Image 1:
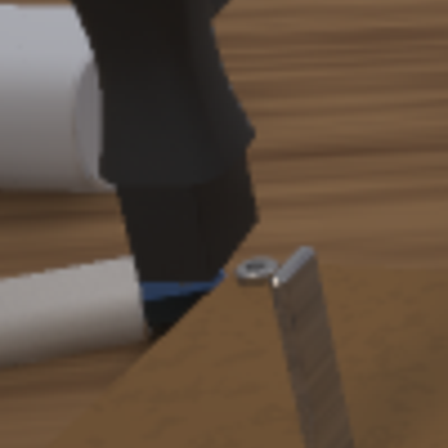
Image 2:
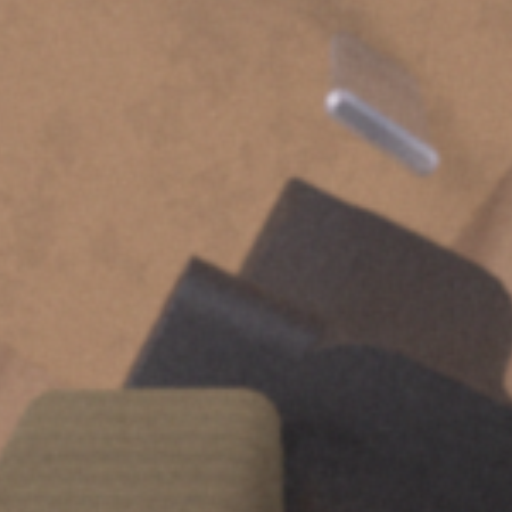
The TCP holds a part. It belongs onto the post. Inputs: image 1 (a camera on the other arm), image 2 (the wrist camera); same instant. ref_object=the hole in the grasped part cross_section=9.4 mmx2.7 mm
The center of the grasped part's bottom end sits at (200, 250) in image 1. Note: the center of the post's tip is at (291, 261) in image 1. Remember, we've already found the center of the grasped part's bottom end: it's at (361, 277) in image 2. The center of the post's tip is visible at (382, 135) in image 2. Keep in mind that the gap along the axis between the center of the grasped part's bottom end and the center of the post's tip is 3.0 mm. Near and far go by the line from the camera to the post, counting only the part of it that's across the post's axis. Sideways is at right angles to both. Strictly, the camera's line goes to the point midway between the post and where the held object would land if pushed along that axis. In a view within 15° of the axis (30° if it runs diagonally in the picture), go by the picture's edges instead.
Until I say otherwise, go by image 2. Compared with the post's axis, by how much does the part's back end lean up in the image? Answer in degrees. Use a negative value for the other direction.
0.5
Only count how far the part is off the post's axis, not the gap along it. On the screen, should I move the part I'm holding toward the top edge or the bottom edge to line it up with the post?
top
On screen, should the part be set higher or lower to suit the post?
higher
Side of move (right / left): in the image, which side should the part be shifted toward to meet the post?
Right
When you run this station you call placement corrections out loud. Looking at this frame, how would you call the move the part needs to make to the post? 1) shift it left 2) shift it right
2
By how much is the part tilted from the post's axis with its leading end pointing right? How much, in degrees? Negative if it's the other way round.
-2.3
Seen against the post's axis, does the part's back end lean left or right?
right
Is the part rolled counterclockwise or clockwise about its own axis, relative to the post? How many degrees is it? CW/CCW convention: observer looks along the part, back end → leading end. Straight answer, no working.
7.0 degrees counterclockwise
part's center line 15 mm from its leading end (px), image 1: (173, 129)
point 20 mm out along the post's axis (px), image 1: (257, 98)
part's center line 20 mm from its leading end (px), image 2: (378, 388)
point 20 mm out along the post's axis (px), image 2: (390, 213)
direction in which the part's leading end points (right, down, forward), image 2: [-0.09, -0.16, 0.98]
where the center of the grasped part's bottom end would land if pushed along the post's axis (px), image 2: (360, 264)
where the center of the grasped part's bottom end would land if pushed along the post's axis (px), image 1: (206, 274)
